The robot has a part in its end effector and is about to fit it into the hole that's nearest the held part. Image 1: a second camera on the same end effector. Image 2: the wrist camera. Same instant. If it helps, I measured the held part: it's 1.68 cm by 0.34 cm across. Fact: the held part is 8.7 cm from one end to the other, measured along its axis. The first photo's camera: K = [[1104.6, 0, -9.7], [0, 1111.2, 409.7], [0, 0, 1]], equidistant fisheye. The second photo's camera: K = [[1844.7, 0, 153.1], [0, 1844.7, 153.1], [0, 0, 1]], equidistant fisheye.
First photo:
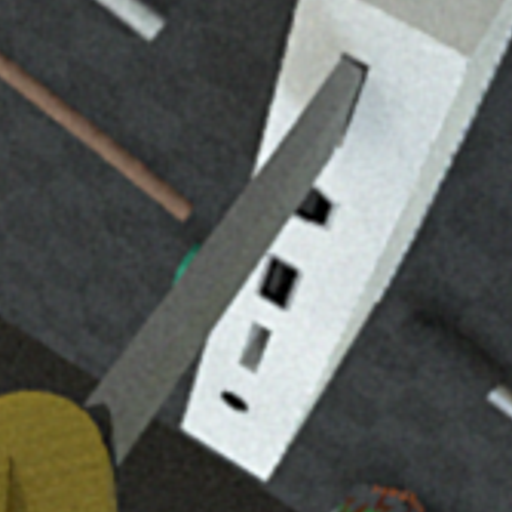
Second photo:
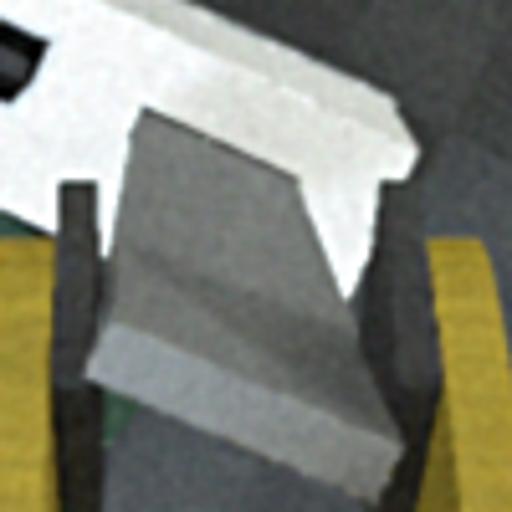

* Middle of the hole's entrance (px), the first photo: [341, 102]
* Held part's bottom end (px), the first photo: [337, 108]
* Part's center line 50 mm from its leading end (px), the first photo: [149, 371]
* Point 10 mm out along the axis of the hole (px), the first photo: [309, 148]
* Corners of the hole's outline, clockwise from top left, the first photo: [342, 51], [370, 66], [340, 149], [315, 135]
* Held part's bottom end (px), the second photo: [213, 161]
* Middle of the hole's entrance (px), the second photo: [213, 159]
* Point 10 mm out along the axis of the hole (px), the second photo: [207, 170]
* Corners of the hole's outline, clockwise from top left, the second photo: [142, 103], [301, 178], [284, 215], [124, 140]
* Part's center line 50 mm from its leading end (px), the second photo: [226, 266]
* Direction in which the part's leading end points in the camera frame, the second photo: [0.01, -0.14, 0.99]
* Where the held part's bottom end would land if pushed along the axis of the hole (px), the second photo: [214, 160]
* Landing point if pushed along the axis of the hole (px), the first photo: [341, 101]

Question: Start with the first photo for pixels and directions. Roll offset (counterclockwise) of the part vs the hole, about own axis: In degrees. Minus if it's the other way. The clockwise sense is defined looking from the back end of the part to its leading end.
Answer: 0

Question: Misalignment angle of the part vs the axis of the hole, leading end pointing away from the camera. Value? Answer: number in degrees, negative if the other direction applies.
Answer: 5

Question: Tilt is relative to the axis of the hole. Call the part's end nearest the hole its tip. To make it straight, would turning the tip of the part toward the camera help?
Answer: Yes

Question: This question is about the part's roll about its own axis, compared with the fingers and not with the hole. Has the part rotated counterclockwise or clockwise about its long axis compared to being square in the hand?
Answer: Clockwise
